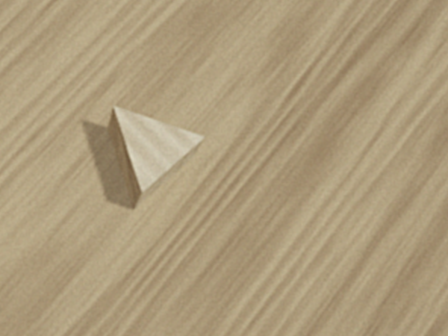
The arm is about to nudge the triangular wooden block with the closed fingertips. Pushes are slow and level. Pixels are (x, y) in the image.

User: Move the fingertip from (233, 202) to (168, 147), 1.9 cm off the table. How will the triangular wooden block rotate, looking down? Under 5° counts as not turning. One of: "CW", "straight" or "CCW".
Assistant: CCW
